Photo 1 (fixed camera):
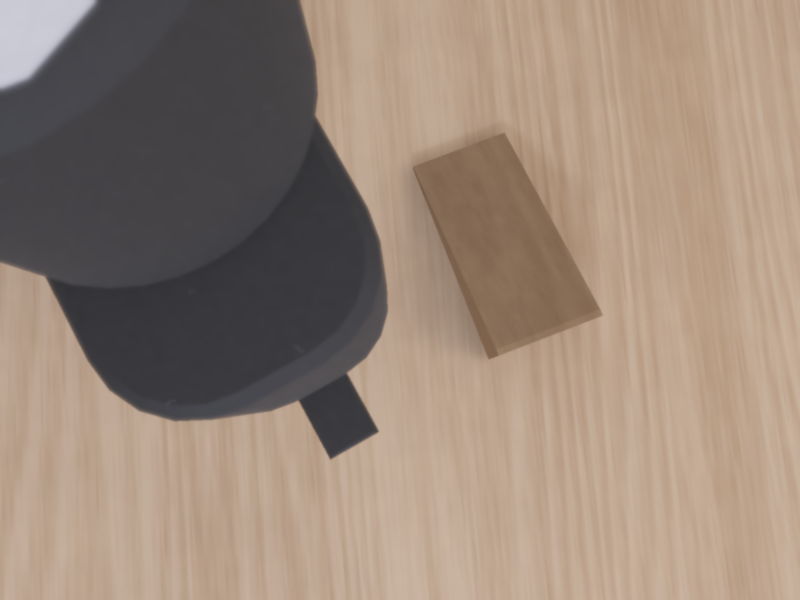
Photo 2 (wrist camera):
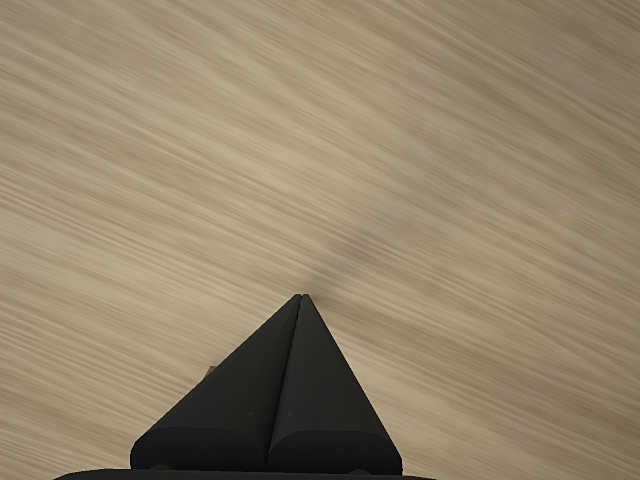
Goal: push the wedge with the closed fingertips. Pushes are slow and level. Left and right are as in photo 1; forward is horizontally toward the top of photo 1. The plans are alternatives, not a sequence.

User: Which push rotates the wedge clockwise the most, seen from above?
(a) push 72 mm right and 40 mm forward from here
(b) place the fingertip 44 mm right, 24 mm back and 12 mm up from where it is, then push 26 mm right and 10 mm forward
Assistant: (a)

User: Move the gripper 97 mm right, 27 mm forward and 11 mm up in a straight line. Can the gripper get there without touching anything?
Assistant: No

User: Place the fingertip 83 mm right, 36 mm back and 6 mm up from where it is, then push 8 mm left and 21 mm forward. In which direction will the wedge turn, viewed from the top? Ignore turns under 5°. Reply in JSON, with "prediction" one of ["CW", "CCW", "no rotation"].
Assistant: {"prediction": "no rotation"}

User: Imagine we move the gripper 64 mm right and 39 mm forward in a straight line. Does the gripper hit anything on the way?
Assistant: Yes

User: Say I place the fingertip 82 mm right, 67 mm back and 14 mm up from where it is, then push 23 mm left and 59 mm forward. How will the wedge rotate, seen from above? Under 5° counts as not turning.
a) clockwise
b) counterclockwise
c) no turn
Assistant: a

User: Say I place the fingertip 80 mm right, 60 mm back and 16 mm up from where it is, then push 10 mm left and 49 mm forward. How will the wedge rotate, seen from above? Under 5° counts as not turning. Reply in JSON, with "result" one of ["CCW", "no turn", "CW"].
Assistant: {"result": "no turn"}
